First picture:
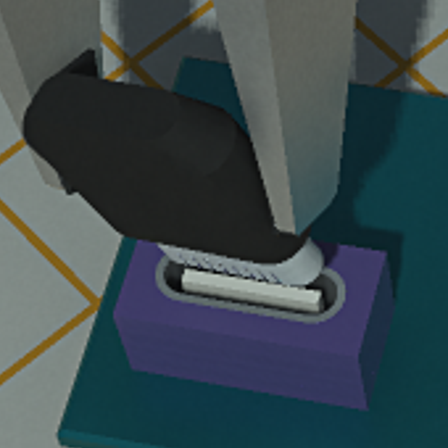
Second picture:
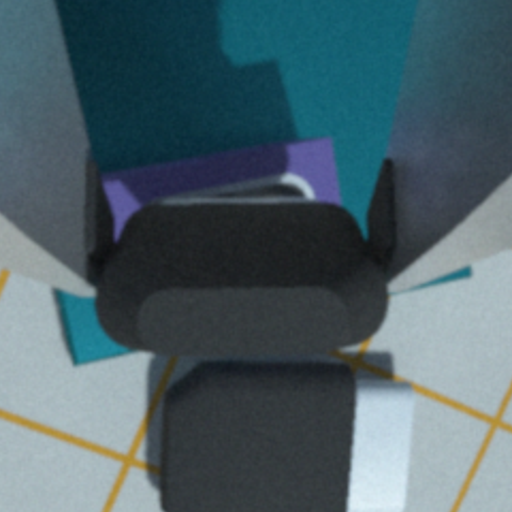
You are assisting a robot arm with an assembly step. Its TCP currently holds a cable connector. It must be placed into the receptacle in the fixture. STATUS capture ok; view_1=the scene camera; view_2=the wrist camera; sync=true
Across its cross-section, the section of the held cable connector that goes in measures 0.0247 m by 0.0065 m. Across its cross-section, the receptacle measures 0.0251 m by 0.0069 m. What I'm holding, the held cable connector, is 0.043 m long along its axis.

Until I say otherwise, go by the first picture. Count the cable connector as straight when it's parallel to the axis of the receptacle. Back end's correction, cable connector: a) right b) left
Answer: a
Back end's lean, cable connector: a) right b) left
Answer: b
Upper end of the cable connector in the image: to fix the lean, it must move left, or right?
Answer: right
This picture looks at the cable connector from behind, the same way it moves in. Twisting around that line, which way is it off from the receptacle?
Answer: Clockwise.
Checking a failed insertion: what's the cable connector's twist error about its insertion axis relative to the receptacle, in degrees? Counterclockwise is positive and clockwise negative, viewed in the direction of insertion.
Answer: -8°
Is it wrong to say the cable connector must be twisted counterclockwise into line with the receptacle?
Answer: No
